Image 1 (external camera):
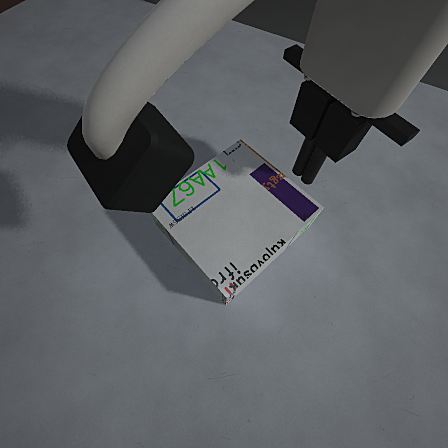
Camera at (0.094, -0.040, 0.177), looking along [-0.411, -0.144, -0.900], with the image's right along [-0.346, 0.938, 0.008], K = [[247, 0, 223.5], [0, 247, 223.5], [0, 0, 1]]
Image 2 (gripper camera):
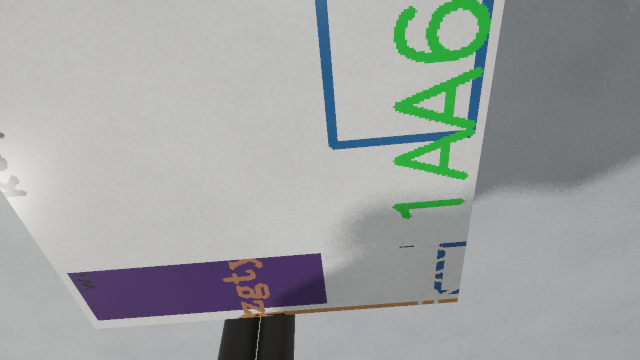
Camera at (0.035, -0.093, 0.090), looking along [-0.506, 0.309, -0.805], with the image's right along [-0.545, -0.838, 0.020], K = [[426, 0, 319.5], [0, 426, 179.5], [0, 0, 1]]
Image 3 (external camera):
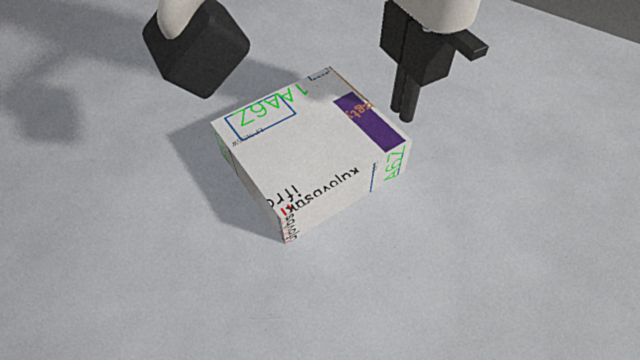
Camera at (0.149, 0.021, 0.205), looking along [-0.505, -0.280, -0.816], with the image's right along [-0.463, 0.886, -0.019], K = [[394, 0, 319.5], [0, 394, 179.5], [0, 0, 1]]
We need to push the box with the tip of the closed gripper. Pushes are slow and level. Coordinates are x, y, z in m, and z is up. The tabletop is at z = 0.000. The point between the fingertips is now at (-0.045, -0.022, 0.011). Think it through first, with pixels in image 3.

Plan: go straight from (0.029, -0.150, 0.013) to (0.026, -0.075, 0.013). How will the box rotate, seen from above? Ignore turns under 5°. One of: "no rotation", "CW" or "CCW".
Center of mass: (309, 147)
Path: (181, 121) to (280, 157)
Looking along the push, its line passes 0.014 m right of the center of mass.
Pushing on the right turns it counterclockwise.
Answer: CCW
